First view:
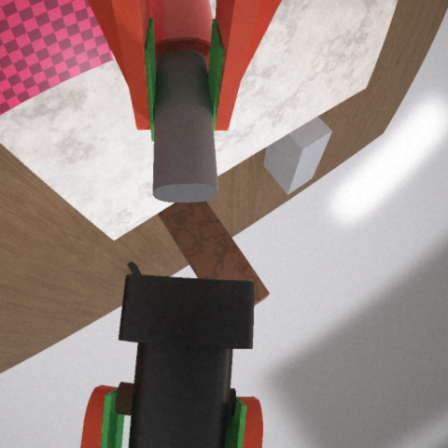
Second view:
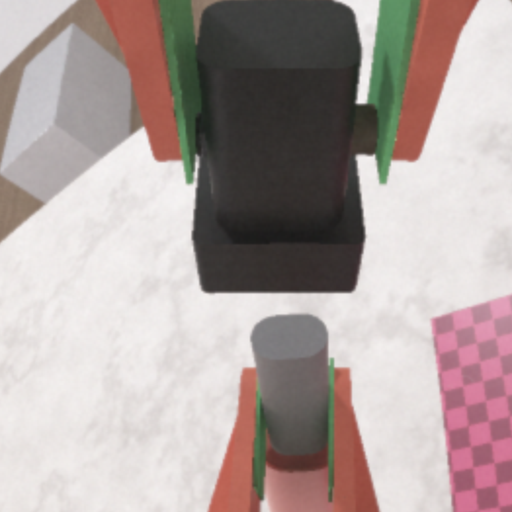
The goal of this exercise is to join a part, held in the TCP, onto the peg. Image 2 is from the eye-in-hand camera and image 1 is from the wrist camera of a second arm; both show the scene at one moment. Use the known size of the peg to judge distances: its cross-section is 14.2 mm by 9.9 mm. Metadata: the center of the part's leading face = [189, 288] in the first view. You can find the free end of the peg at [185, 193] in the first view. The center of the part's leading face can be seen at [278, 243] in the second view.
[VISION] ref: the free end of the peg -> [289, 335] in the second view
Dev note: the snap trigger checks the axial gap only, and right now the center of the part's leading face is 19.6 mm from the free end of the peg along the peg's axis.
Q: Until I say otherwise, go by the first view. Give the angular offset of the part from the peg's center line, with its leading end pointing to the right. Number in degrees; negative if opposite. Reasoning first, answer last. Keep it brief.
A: Leading end at [189, 288]
30 mm back along its center line: [178, 428]
If it were straight, that would be at [189, 425]
The difference has a component of 11.3 px to the left
At about 4.88 px/mm, that's 11.3 / 4.88 = 2.3 mm
Its tail end leans asin(2.3 / 30) = 4° that way, so its leading end points to the right
So: 4
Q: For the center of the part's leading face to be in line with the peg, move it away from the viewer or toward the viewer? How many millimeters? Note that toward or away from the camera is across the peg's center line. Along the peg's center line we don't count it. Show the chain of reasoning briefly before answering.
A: The first view: leading end at [189, 288], peg at [185, 193]
The second view: leading end at [278, 243], peg at [289, 335]
Let g be the gap along the axis, d the offset away from the first view's camera, and s the offset to the right in the first view
s ≈ 0.5 mm
In the first view it looks 19.7 mm out along the axis: 0.92 g + 0.4 d = 19.7
In the second view it looks 15.0 mm out along the axis: 0.58 g + 0.81 d + 0.05 s = 15.0
Solving: g = 19.4 mm, d = 4.6 mm
So: Toward, 4.6 mm
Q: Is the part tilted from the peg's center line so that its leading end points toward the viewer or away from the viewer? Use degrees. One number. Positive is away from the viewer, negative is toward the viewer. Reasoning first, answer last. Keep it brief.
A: If it were straight, the part would be seen about 84° from end-on
It's seen about 79° from end-on
Its tail end leans 84 - 79 = 5° toward the viewer, so its leading end points away from the viewer
So: 5
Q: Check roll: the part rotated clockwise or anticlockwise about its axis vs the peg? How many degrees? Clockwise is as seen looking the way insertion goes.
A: Clockwise, 2°
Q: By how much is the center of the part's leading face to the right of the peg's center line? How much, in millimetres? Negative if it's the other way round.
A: 0.5
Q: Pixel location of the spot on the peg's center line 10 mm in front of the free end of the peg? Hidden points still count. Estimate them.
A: [186, 238]
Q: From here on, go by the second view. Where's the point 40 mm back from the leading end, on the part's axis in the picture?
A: [278, 31]
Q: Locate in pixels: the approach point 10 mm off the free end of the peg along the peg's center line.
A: [285, 301]
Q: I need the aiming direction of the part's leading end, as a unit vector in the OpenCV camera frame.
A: [0.01, 0.45, 0.89]
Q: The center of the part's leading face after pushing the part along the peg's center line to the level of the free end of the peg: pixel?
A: [285, 316]
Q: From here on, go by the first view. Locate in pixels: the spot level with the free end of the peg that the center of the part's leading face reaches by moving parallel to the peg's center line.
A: [188, 201]
